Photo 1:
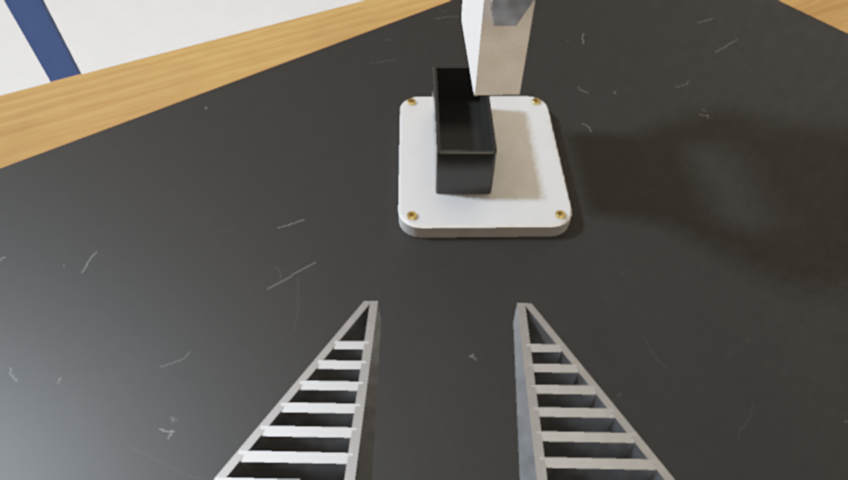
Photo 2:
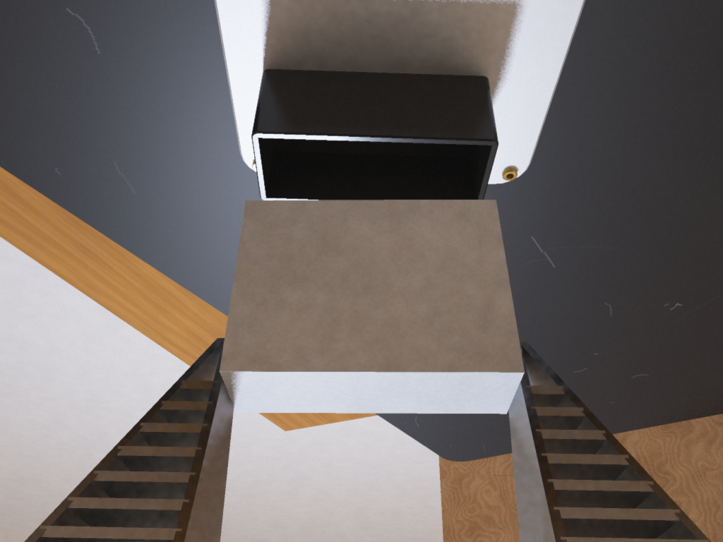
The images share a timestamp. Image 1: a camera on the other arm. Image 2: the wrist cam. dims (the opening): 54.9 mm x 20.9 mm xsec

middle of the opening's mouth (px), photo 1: x=462, y=106
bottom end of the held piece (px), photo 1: x=488, y=54
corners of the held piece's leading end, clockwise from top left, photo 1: x=461, y=19, x=501, y=18, x=519, y=94, x=474, y=95
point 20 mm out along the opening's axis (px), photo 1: x=465, y=65
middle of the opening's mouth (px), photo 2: x=372, y=173
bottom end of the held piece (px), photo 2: x=370, y=226
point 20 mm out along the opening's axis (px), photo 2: x=372, y=235
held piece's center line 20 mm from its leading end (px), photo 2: x=370, y=304
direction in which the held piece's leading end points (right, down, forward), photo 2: [0.01, -0.80, 0.60]
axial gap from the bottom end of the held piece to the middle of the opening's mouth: 24.6 mm
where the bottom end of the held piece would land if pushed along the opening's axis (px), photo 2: x=371, y=146
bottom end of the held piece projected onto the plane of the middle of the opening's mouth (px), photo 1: x=483, y=104
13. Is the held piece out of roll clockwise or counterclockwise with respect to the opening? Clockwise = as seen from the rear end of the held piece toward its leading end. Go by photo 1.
counterclockwise
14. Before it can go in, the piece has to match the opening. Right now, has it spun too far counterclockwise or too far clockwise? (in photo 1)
counterclockwise
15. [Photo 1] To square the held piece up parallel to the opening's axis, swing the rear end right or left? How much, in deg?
0°
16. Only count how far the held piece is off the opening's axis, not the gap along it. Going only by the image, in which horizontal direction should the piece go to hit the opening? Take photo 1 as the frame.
Leftward
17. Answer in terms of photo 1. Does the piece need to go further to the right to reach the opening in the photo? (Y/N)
N
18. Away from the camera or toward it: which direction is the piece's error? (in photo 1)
Away from the camera.
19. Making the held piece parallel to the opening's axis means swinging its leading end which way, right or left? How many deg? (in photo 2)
1° right
